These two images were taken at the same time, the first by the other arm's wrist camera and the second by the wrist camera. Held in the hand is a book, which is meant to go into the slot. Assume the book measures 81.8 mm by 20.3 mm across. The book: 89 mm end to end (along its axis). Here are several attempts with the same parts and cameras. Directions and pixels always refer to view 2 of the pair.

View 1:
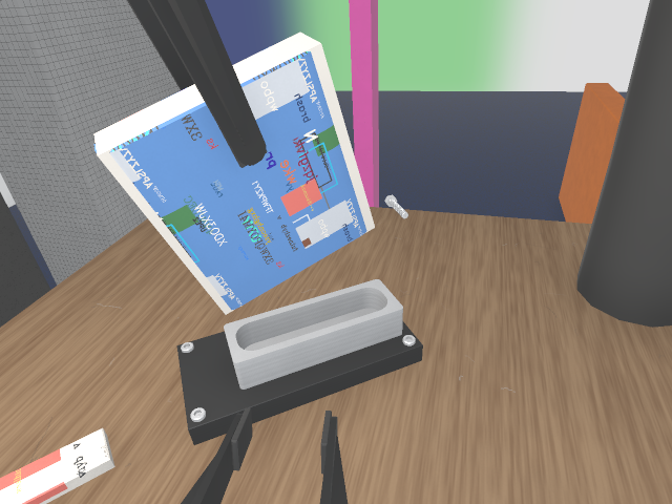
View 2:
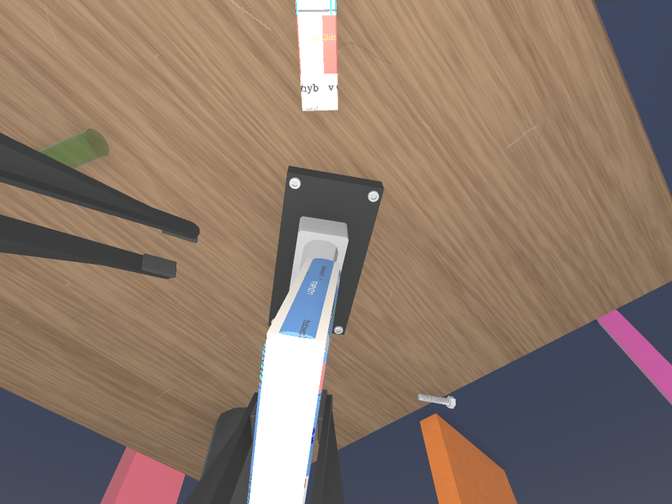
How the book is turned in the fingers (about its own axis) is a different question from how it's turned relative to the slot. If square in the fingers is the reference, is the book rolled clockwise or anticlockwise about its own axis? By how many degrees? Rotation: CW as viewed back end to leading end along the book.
9° clockwise

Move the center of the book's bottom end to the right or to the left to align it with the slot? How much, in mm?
2.0 mm left

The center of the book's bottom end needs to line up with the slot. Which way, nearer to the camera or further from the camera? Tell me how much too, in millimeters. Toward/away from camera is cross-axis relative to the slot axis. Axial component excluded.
6.2 mm further

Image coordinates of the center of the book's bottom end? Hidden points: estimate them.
(314, 327)

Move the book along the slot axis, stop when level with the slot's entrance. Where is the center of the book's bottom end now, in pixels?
(315, 286)

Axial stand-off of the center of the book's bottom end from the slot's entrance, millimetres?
37.8 mm

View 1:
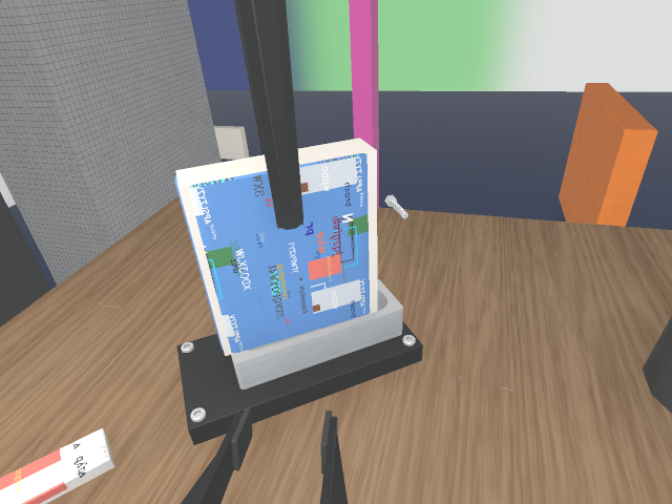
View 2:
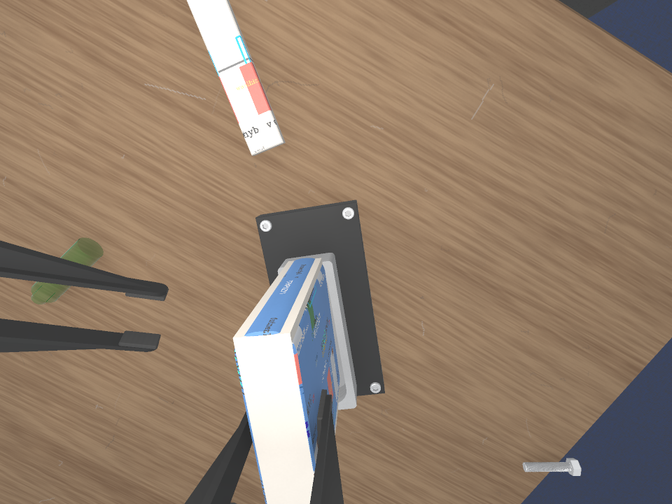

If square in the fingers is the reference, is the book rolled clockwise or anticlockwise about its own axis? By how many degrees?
7° anticlockwise

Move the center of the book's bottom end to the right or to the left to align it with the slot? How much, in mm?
3.9 mm right

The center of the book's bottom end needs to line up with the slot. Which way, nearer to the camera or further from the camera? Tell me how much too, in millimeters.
7.8 mm further

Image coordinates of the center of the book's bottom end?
(315, 327)

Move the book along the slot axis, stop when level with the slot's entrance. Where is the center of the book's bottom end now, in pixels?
(315, 327)

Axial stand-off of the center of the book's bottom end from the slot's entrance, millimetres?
0.3 mm

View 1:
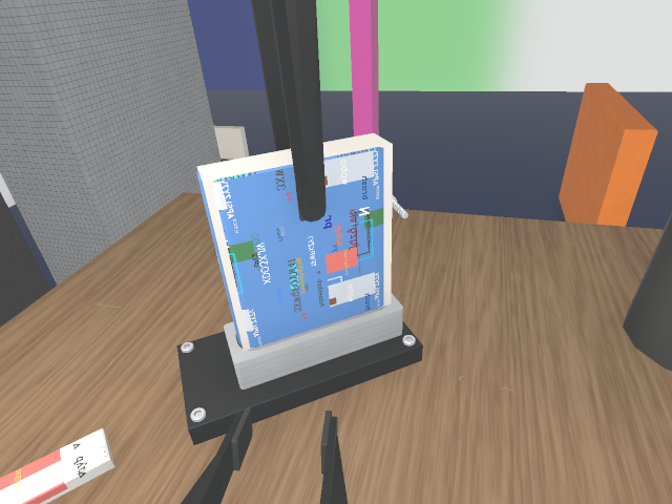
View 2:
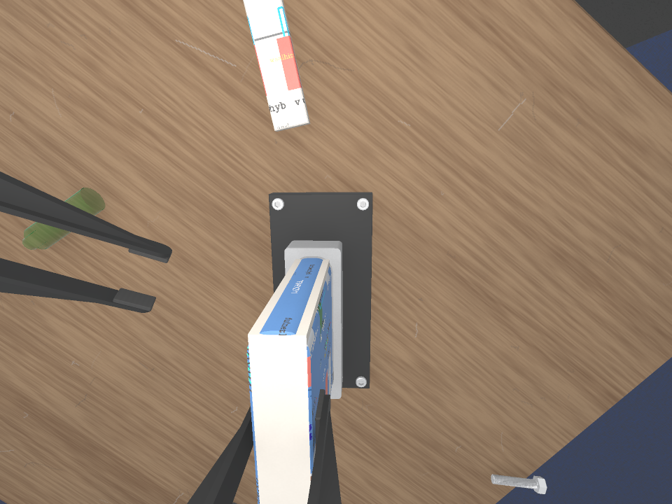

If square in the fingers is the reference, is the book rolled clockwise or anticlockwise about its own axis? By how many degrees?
0°

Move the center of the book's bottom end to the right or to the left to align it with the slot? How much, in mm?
0.0 mm

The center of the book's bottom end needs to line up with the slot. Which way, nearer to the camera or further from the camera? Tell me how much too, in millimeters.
0.0 mm

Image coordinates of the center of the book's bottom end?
(314, 327)

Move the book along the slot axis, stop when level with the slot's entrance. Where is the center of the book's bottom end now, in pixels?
(314, 327)

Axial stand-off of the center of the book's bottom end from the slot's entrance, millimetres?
0.4 mm

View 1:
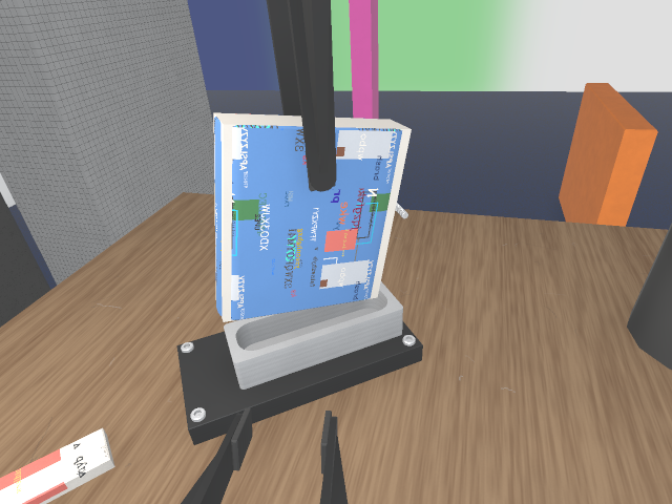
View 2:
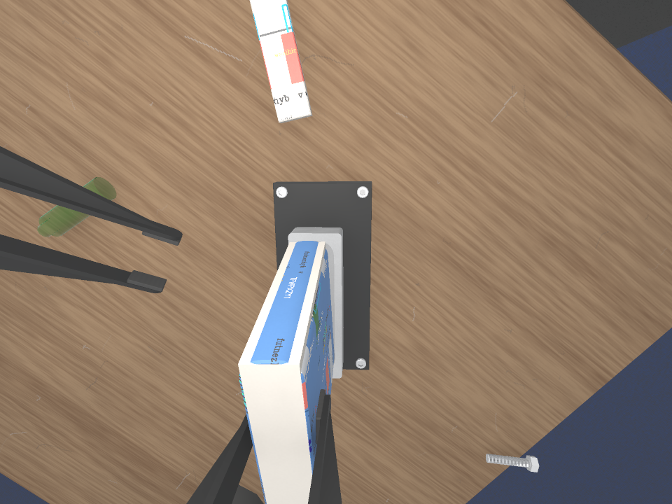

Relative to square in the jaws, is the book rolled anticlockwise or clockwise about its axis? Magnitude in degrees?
2° anticlockwise

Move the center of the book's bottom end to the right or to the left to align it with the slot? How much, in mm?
1.9 mm right

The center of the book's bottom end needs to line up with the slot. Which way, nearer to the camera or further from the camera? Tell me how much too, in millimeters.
6.6 mm further

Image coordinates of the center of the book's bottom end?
(313, 308)

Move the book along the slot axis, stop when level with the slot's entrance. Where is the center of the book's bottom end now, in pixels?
(316, 298)

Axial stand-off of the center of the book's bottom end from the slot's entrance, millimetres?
14.5 mm
